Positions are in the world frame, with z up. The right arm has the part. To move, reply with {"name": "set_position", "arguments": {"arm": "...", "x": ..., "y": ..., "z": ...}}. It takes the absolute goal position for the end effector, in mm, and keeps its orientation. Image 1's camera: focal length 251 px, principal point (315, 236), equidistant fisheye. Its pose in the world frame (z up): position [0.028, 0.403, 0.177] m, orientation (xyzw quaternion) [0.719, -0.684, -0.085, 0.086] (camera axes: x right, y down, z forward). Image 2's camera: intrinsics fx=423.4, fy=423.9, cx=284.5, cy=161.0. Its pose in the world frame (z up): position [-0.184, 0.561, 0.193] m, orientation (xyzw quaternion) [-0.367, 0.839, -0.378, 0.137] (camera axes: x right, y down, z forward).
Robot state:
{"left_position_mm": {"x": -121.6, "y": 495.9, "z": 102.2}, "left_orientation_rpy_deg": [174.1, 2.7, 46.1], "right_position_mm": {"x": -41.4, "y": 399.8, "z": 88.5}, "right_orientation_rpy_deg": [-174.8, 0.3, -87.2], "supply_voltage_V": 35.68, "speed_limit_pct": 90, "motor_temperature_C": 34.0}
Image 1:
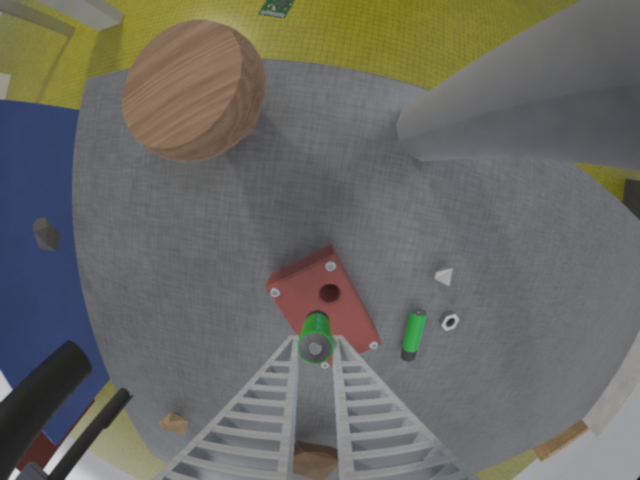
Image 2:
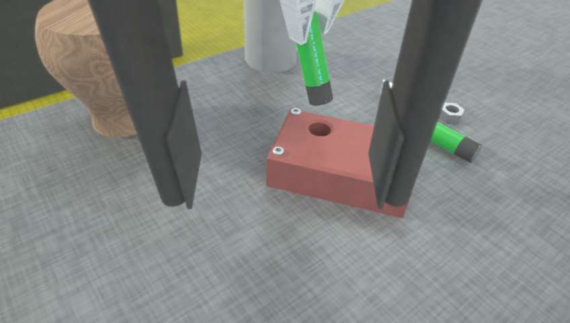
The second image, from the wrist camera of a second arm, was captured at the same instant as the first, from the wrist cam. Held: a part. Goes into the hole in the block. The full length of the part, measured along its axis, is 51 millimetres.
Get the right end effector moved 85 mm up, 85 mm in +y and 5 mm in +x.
{"name": "set_position", "arguments": {"arm": "right", "x": -36.4, "y": 484.8, "z": 173.5}}
